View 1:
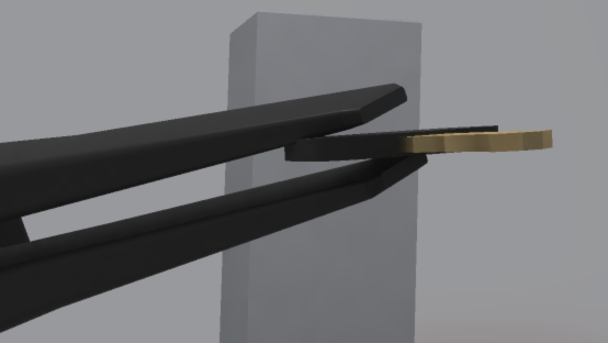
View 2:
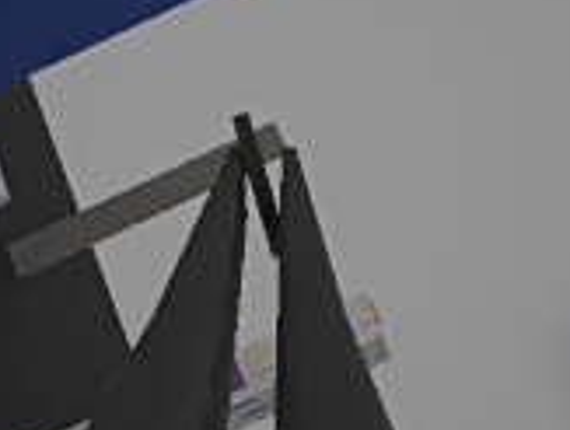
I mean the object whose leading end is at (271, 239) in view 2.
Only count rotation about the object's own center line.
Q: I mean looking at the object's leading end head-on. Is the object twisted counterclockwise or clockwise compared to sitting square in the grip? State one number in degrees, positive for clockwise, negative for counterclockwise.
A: 16
